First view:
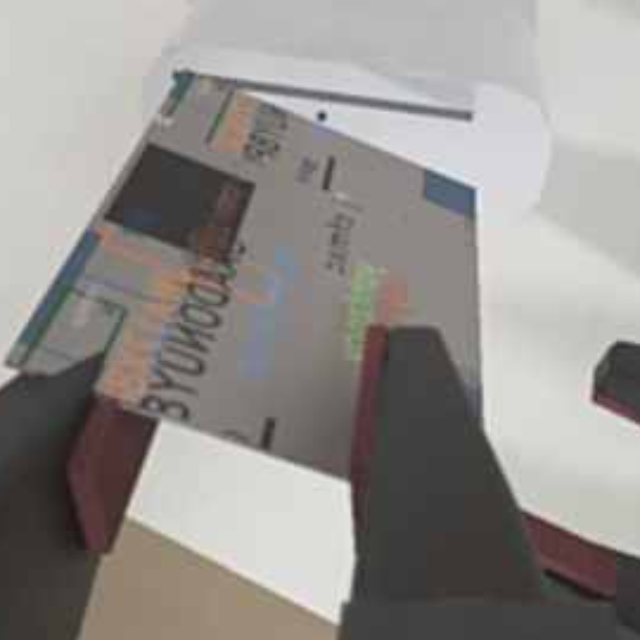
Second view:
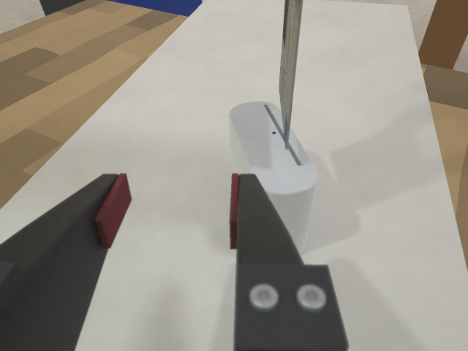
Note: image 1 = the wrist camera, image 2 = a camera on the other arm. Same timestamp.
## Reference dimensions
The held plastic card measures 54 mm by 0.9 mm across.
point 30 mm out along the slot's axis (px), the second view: (285, 80)
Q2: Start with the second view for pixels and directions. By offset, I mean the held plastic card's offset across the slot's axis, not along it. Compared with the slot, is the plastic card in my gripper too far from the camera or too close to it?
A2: It's too close to the camera.
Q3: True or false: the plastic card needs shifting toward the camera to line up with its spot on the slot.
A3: False
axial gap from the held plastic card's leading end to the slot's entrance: 1.3 cm
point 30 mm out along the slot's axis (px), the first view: (304, 165)
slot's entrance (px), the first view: (323, 96)
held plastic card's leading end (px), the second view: (282, 115)
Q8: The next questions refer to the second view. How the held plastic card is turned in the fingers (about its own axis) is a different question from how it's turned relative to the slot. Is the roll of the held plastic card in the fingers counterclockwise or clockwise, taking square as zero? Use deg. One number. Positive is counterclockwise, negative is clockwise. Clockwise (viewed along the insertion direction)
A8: -24.4
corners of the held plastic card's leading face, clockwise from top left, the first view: (192, 70), (469, 184), (466, 188), (190, 75)
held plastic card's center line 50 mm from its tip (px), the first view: (298, 277)
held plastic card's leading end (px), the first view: (333, 131)
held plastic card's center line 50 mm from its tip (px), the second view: (291, 11)
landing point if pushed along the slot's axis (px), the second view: (280, 135)
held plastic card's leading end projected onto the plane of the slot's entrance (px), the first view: (340, 104)
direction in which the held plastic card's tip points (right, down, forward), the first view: [0.02, -0.55, 0.83]
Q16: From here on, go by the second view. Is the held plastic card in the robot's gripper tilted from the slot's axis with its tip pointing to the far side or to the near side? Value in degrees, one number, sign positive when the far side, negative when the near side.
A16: 0.0
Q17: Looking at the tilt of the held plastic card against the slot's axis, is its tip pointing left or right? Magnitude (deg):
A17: 0.0°
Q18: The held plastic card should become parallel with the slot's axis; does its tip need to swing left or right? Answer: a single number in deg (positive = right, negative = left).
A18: 0.0
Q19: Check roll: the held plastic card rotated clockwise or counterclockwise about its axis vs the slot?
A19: clockwise
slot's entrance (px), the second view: (280, 132)
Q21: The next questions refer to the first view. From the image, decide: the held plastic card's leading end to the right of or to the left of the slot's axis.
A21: right
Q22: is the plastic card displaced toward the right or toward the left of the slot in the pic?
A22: toward the right
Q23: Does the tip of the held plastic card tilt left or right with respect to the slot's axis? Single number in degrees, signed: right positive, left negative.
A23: 0.0
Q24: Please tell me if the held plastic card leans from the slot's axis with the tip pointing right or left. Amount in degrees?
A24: 0.0°
